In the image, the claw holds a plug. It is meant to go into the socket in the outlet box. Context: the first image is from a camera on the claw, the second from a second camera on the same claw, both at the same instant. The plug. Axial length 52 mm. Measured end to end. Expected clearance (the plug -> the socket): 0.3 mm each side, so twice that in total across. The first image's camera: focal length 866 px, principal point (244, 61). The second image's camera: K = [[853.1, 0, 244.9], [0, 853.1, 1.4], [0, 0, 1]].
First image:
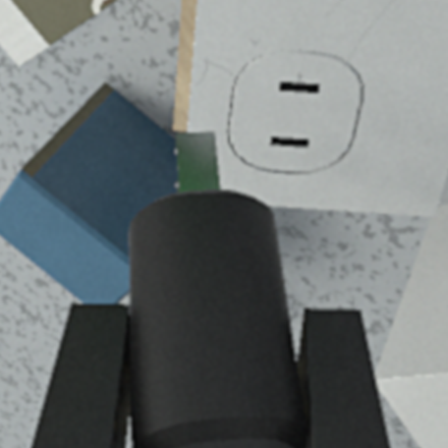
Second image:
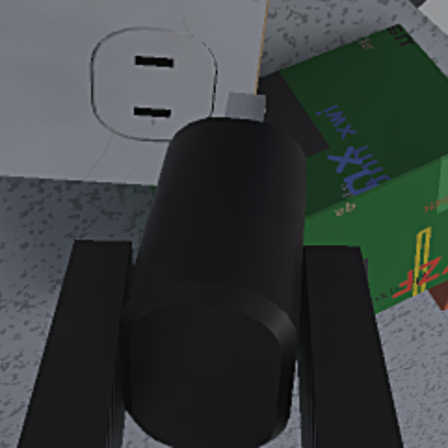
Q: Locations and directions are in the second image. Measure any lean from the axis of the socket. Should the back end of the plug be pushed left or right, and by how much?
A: Right, 6°

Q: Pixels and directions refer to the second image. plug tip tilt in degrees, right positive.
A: 6

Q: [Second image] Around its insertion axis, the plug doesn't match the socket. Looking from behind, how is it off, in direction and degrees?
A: Counter-clockwise by 3°

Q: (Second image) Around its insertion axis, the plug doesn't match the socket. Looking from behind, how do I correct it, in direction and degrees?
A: Clockwise by 3°

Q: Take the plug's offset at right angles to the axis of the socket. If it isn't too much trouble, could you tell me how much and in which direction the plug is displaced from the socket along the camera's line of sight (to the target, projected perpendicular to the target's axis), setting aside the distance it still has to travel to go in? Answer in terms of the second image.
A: 1.8 mm toward the camera

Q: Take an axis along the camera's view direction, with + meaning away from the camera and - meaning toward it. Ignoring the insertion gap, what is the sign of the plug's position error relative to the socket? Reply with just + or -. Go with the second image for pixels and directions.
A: -

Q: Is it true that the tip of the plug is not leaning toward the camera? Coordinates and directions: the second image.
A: Yes

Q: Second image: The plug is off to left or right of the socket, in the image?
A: Right

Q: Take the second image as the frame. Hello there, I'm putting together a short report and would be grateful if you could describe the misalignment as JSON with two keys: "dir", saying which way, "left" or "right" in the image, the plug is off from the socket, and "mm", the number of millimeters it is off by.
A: {"dir": "right", "mm": 17.0}

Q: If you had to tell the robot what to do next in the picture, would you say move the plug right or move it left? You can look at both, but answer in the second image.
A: I'd say move it left.
